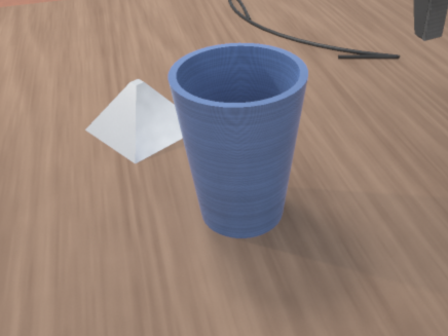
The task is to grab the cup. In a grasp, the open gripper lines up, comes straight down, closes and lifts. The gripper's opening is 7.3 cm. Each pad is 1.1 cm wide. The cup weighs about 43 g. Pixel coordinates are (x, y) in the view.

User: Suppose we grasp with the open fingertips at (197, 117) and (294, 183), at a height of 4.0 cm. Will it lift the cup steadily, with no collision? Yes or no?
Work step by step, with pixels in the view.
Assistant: Way in: clear.
The fingers overlap it by 4.0 cm from their tips.
Width at the pads: 5.7 cm
Once gripped, the pads press on it head-on.
Weight: about 43 g
Center of mass: (240, 149), 0.1 cm horizontally from the middle of where it's gripped
The pads can hold that.
Answer: Yes
